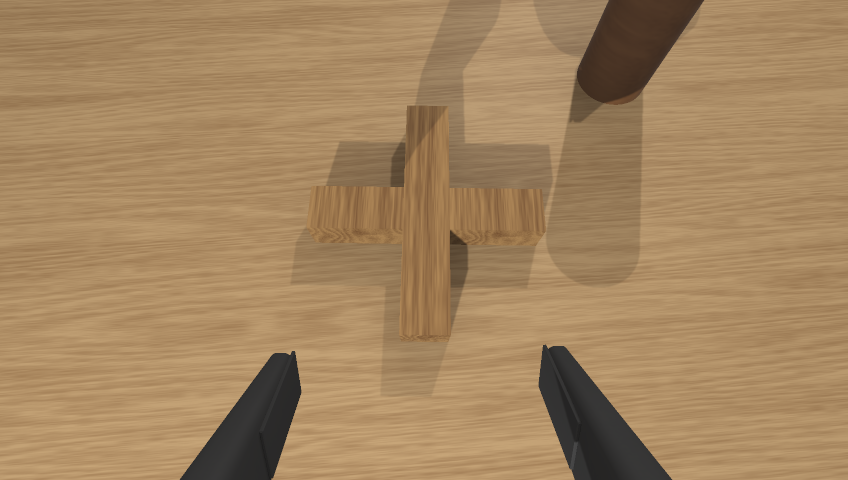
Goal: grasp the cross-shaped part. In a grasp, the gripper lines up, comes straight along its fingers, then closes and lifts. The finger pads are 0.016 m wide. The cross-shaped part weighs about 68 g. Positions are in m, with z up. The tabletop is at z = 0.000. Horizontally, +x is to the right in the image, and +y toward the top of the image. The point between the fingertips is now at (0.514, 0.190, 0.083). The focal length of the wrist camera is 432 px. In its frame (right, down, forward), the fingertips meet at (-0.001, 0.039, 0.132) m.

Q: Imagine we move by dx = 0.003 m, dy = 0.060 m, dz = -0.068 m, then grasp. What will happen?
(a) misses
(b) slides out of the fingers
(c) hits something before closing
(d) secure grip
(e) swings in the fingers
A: d

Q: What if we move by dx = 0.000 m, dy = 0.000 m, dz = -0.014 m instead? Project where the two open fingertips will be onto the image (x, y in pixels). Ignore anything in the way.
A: (309, 375) and (529, 369)

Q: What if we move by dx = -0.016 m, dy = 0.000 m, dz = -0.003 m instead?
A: (248, 372) and (485, 366)

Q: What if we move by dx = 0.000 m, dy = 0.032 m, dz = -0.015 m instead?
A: (319, 284) and (521, 279)

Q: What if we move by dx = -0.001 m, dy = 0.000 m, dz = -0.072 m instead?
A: (338, 385) and (499, 381)

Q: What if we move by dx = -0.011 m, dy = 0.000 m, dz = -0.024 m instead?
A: (285, 377) and (492, 372)

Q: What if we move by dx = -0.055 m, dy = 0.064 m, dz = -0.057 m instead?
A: (230, 243) and (384, 239)

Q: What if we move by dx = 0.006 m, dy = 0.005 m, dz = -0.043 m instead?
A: (344, 369) and (527, 364)

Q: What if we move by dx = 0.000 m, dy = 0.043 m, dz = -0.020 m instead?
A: (324, 259) and (516, 255)
